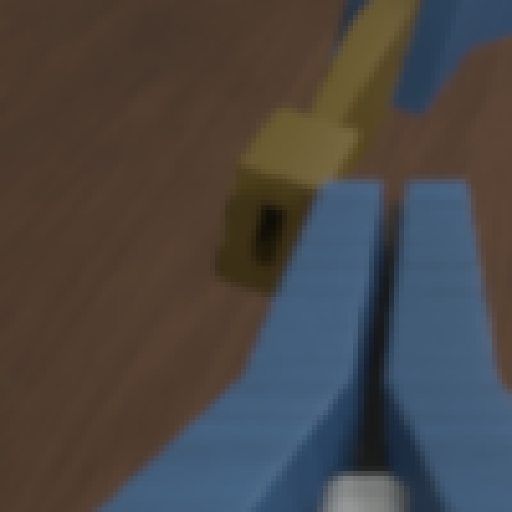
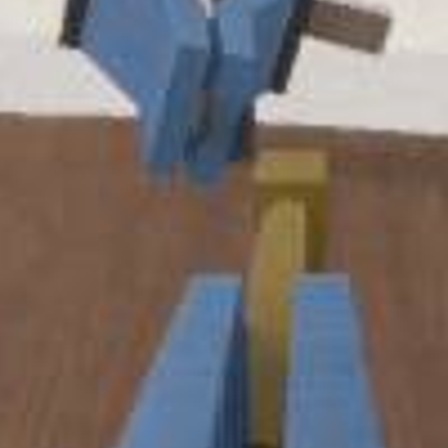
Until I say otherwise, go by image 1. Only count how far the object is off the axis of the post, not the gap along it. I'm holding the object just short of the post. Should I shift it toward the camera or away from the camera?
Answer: I should shift it toward the camera.
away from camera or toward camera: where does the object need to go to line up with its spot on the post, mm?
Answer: toward camera, 7.4 mm
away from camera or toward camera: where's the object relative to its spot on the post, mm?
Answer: away from camera, 7.4 mm
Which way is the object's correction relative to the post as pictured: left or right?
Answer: Right
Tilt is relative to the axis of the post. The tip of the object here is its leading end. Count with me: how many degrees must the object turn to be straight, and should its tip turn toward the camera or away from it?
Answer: 4 degrees, toward the camera.
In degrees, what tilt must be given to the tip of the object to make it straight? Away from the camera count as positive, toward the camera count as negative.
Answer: -4°
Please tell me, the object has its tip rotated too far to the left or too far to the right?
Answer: Too far to the left.
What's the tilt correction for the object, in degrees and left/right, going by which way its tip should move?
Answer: 8° right
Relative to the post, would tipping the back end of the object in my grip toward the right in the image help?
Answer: No
